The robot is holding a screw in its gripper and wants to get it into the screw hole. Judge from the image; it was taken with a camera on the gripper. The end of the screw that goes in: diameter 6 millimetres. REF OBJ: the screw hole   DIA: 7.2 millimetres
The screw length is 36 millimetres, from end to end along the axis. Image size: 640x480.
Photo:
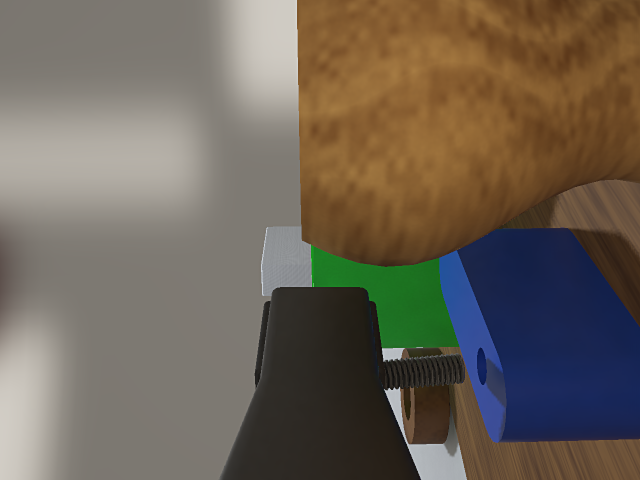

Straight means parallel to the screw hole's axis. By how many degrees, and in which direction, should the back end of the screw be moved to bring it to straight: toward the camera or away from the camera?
6°, away from the camera
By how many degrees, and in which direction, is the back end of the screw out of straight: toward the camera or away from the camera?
6°, toward the camera
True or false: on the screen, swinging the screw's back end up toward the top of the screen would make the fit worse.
False
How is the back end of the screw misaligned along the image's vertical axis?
Tilted down
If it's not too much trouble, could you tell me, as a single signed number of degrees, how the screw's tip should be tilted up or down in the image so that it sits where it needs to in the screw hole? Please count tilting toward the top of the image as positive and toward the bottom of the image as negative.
-4°
